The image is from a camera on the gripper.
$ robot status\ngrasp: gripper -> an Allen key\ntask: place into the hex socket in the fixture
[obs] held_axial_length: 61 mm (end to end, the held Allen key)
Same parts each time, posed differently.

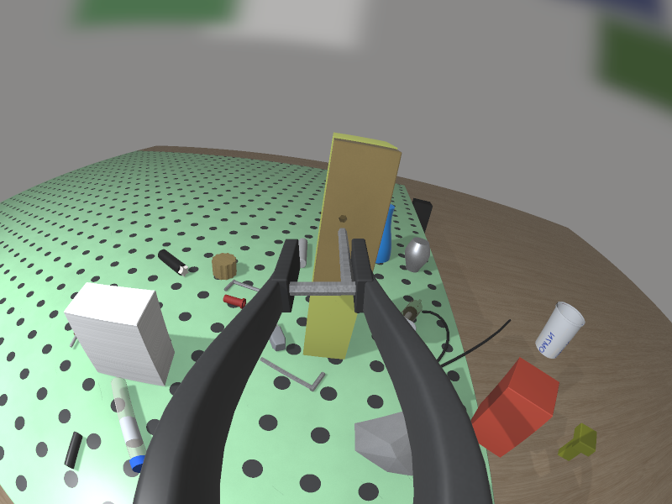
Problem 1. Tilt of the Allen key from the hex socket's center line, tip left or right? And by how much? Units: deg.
Left, 1°
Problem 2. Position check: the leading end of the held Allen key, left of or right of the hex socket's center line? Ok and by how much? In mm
Left, 0.8 mm
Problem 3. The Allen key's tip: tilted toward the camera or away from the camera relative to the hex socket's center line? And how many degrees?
Away, 4°
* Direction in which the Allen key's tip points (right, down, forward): [-0.01, -0.41, 0.91]

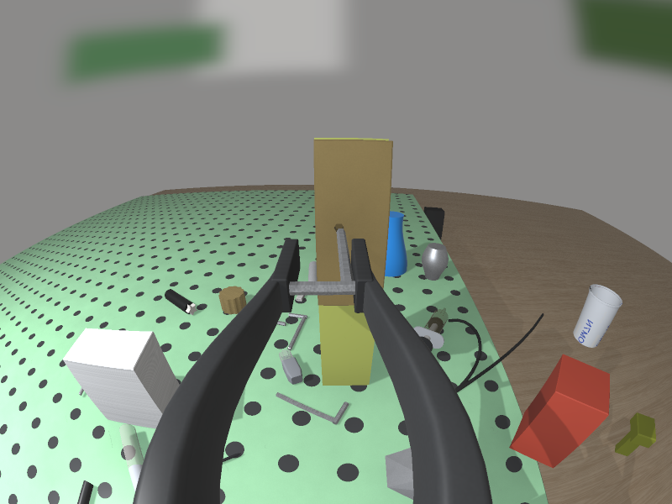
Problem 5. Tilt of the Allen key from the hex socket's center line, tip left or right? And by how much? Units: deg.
Left, 2°
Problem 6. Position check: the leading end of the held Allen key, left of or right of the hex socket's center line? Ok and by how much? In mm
Right, 0.9 mm
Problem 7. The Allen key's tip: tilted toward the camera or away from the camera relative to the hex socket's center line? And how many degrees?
0°
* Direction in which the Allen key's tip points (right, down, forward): [-0.03, -0.40, 0.91]
